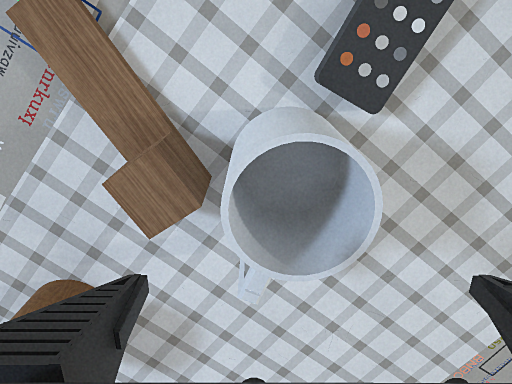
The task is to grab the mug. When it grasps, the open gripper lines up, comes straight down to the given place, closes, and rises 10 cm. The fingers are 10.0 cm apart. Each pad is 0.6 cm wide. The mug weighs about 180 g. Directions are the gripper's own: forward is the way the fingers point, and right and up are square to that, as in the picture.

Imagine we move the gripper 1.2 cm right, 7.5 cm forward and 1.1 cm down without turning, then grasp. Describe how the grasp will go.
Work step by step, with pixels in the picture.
Open fingertips: [214, 214] and [410, 215]
Their height above the table: 5.9 cm
Way in: clear.
The fingers overlap it by 1.8 cm from their tips.
Width at the pads: 7.1 cm
Once gripped, the pads press on it about 10° from head-on.
Weight: about 180 g
Center of mass: [287, 190], 0.6 cm horizontally from the middle of where it's gripped
The pads can hold that.
Answer: It's held firmly, and lifts cleanly.

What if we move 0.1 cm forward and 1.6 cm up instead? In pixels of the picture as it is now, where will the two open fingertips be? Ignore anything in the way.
[144, 236] and [479, 237]

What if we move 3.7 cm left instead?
[28, 282] and [349, 283]

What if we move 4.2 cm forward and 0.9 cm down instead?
[177, 243] and [412, 243]
